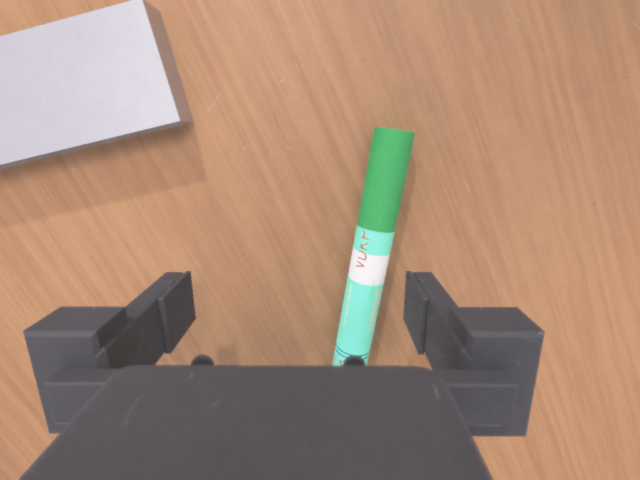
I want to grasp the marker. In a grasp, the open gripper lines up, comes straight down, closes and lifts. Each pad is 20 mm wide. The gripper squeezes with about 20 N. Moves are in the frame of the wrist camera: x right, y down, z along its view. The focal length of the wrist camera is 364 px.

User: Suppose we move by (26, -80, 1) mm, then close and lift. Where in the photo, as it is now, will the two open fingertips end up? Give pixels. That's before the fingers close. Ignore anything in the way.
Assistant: (260, 90) and (470, 88)

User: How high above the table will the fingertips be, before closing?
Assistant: 5 mm

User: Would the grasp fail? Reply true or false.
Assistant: true
